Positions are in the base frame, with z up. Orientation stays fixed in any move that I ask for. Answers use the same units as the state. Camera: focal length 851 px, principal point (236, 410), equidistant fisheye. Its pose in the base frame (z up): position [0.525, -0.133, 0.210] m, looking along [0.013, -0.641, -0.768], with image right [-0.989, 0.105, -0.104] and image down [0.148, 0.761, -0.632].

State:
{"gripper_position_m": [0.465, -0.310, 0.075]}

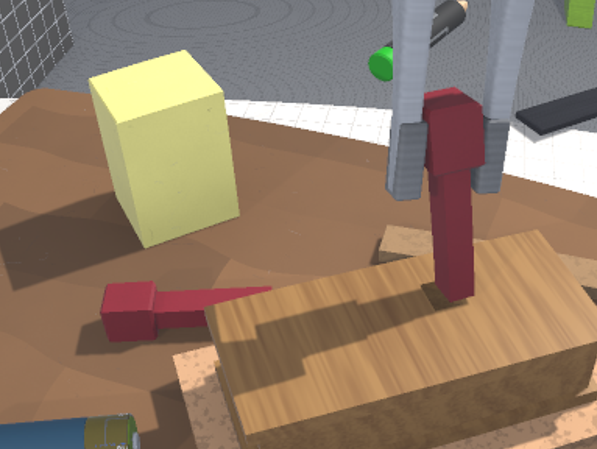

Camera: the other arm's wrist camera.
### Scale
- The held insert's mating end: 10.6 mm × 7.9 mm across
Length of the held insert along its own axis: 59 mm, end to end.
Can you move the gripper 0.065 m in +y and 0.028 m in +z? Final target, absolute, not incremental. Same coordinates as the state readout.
[0.465, -0.245, 0.103]
